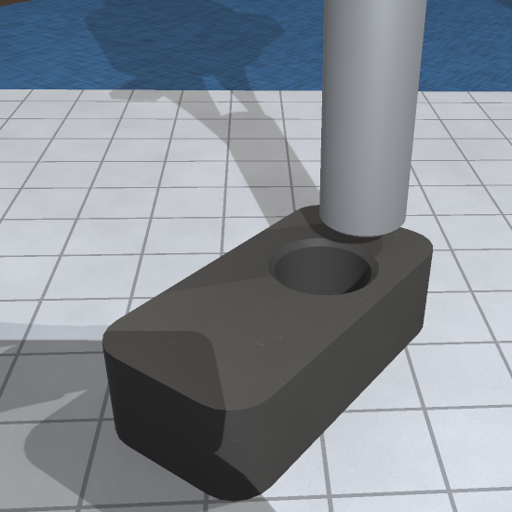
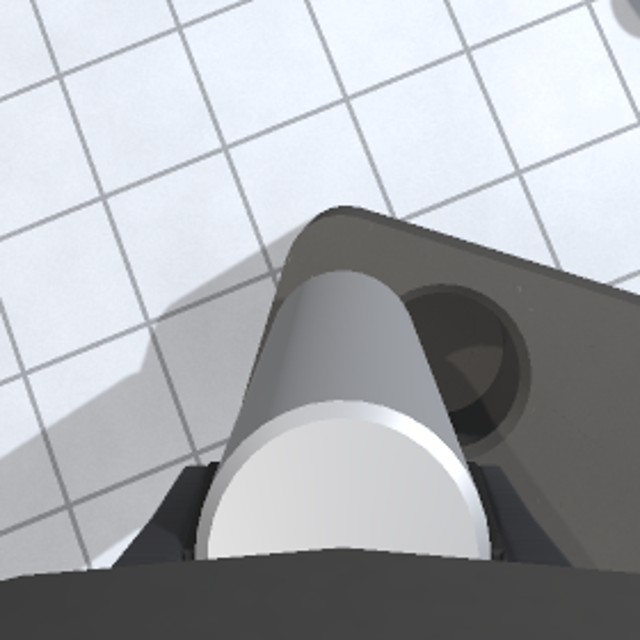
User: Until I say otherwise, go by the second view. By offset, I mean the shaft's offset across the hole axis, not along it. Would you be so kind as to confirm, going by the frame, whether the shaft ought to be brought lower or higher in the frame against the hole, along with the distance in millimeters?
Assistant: Lower, 6.9 mm

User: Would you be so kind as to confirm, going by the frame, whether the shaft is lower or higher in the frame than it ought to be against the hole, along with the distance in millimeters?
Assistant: Higher, 6.9 mm

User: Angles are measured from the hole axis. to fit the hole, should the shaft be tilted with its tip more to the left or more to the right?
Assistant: right

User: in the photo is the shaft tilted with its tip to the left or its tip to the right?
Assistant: left

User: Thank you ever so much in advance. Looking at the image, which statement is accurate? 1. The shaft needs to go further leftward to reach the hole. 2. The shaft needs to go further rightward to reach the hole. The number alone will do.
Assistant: 2
